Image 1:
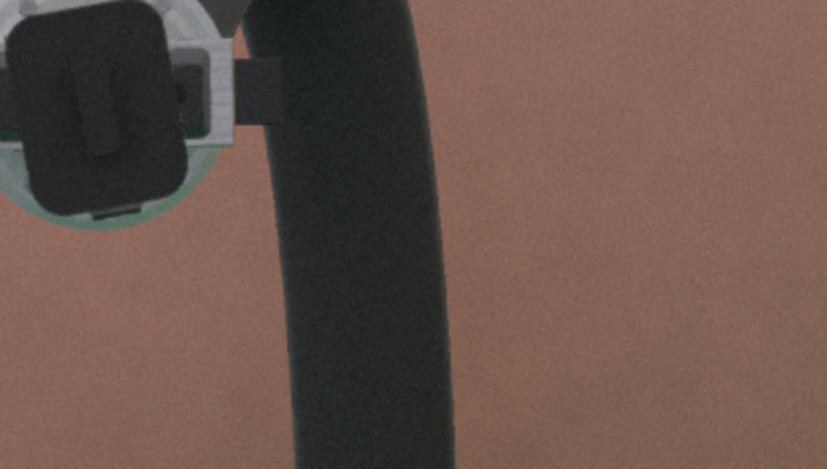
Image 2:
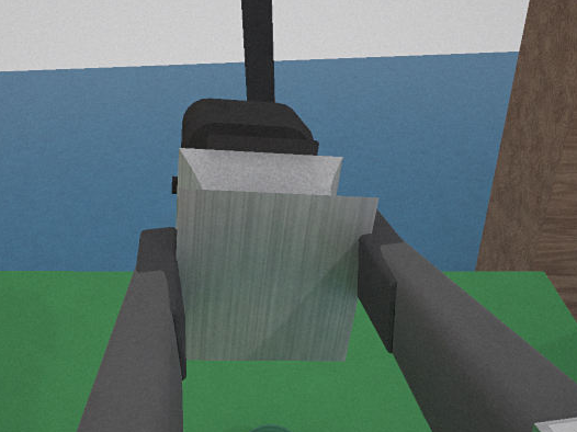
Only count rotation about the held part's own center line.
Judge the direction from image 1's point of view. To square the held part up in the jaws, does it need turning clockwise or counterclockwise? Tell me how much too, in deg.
9° clockwise

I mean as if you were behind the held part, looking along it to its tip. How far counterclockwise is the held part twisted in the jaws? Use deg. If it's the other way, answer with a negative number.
-9

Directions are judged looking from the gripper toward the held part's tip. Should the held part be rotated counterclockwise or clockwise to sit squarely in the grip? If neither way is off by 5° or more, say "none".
Counterclockwise

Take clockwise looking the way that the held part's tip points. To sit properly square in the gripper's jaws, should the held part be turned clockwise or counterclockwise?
Counterclockwise
